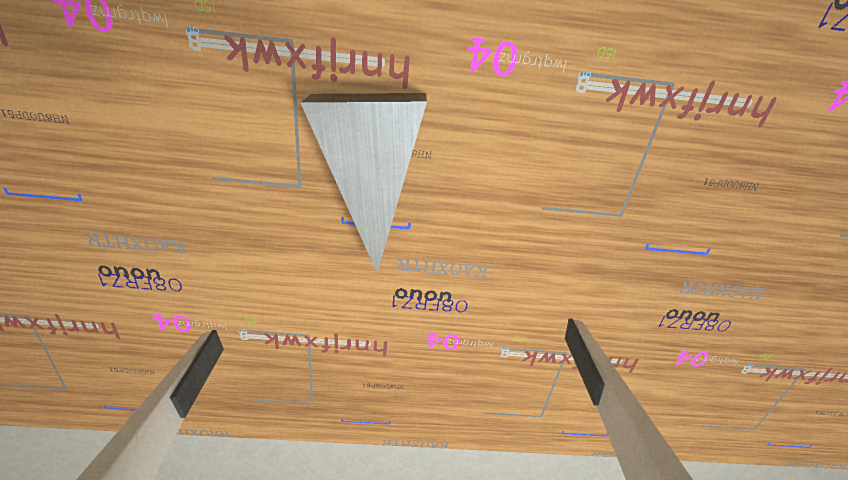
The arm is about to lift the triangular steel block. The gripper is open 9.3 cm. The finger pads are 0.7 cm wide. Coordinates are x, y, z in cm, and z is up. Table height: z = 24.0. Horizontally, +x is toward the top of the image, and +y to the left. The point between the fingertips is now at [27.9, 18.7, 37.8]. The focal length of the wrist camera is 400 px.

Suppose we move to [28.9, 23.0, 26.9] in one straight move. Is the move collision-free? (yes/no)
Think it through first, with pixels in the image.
Path of the gripper's tip: [392, 333] to [316, 161]
Height above the table: 13.8 cm to 2.9 cm
Nothing is in the way.
Answer: yes

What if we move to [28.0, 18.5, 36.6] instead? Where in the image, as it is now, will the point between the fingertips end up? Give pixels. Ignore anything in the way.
[402, 301]

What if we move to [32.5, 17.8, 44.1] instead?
[445, 476]

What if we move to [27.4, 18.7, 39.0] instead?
[390, 385]

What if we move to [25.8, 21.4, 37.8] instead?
[305, 387]
